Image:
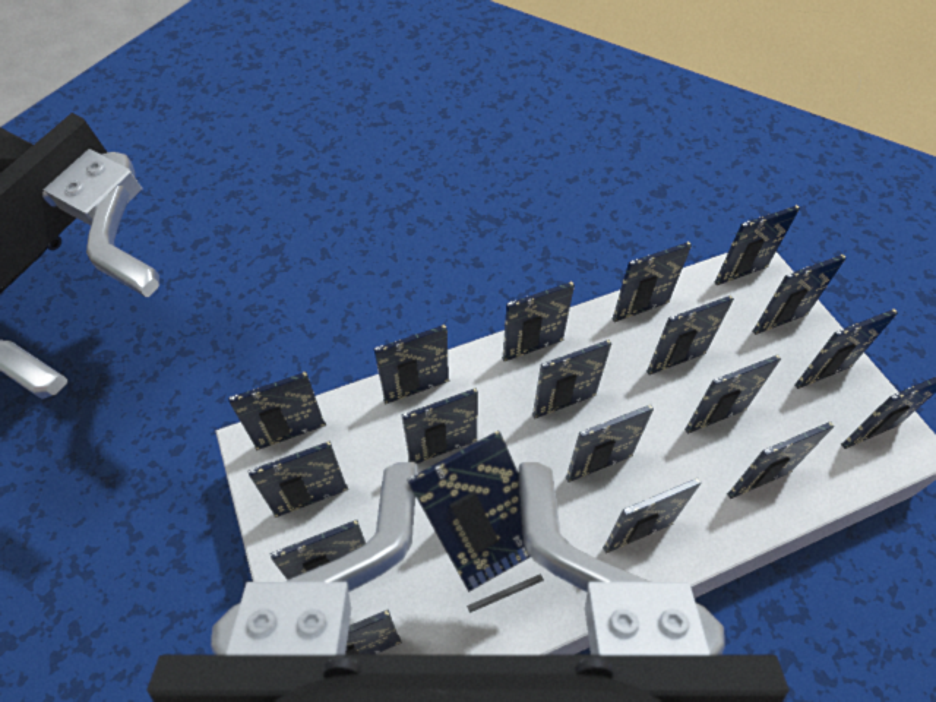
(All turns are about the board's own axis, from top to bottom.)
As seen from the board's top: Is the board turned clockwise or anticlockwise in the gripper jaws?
Anticlockwise
